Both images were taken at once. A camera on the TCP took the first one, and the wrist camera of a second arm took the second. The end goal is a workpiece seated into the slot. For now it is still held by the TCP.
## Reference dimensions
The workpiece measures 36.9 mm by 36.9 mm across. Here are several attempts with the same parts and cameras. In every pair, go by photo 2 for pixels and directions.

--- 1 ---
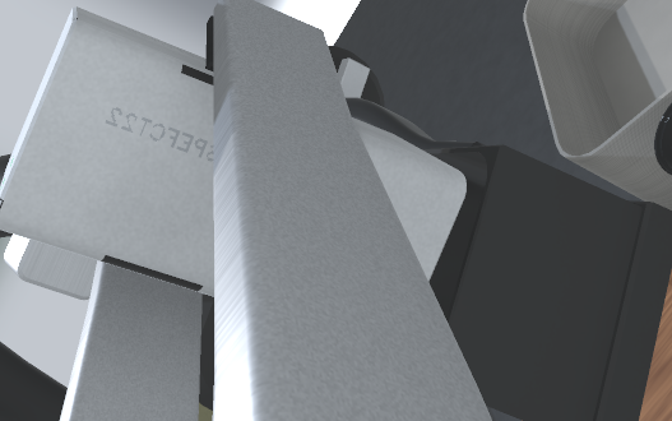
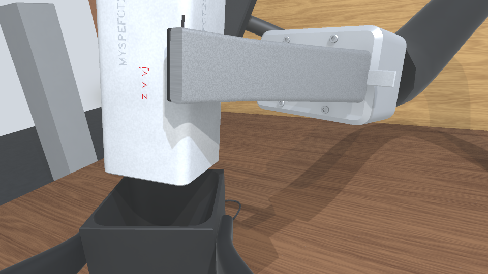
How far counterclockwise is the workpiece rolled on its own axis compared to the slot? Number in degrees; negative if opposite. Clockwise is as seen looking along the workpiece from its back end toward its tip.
-15
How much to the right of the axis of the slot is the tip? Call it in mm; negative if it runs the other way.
2
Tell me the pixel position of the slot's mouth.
[164, 193]

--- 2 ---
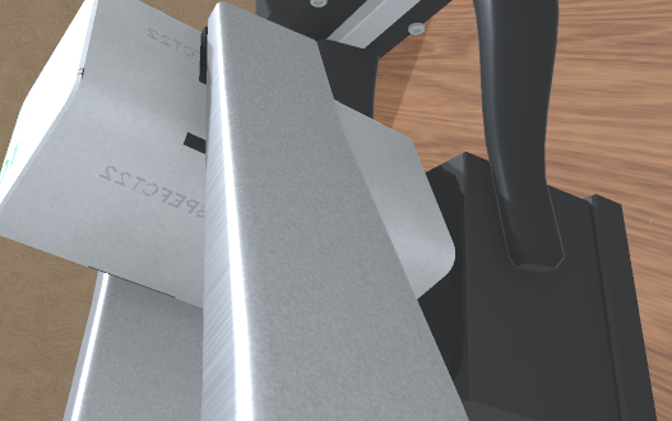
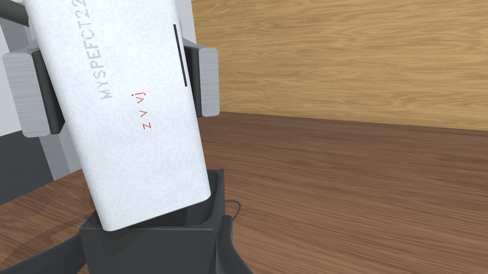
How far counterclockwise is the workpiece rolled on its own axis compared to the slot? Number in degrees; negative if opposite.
24
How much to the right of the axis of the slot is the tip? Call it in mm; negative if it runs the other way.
-4
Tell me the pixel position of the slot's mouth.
[164, 193]
